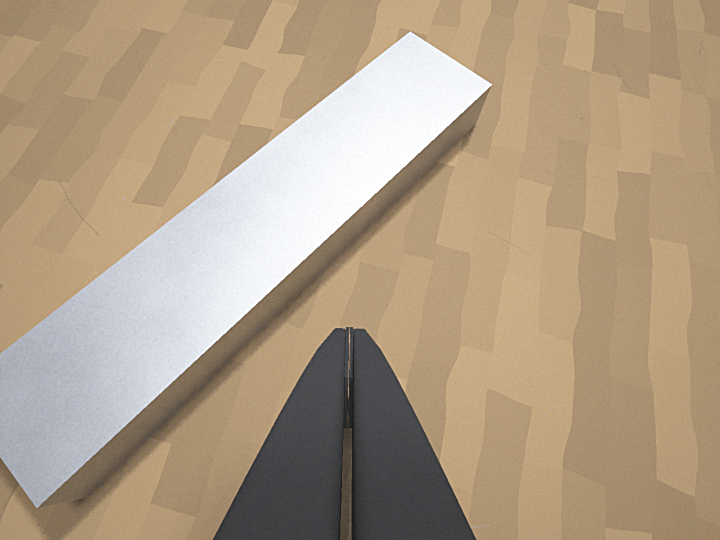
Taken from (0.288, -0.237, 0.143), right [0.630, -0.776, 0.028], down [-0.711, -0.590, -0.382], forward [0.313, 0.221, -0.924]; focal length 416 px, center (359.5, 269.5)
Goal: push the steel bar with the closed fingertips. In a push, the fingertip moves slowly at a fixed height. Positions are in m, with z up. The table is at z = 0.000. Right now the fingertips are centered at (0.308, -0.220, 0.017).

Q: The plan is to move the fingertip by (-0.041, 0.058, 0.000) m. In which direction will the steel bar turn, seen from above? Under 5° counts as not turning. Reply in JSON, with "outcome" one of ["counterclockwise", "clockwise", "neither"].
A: {"outcome": "clockwise"}
